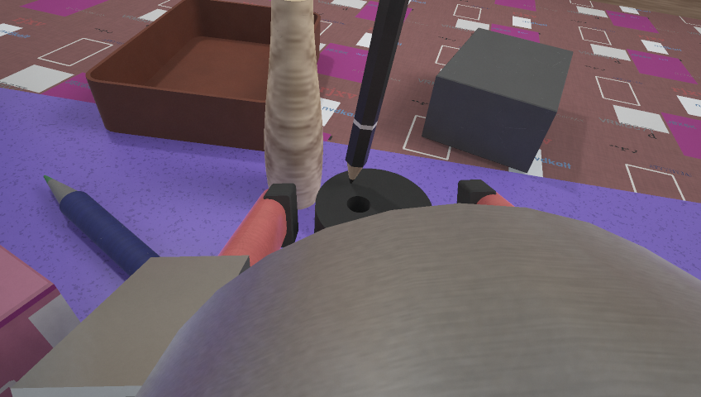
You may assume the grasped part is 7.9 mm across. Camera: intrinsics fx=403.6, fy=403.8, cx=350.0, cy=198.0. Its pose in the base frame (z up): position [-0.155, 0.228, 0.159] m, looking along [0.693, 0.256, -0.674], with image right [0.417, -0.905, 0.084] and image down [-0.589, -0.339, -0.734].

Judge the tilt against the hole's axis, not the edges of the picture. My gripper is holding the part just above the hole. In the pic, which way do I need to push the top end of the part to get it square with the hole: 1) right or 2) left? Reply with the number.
2

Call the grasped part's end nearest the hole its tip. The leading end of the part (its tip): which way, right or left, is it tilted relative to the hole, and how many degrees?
Left, 5°

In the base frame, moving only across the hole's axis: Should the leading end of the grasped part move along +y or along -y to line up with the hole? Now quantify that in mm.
-y, 7 mm

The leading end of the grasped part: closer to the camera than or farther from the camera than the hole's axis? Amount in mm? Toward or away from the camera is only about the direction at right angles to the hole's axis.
farther, 11 mm

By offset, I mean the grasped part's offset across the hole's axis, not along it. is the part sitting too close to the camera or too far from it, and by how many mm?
too far from the camera, 11 mm

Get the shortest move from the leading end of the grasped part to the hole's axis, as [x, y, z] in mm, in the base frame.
[-8.8, -7.1, 0.0]

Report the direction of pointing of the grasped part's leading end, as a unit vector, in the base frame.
[-0.04, 0.09, -1.00]
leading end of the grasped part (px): [350, 182]
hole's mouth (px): [358, 204]
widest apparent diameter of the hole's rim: 24 px
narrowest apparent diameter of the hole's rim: 16 px
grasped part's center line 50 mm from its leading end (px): [382, 51]
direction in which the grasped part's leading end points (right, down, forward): [-0.18, 0.72, 0.67]
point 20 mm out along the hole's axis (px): [364, 158]
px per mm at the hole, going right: 2.9

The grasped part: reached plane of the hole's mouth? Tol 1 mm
yes
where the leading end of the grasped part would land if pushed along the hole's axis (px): [350, 183]
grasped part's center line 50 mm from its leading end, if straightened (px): [365, 49]
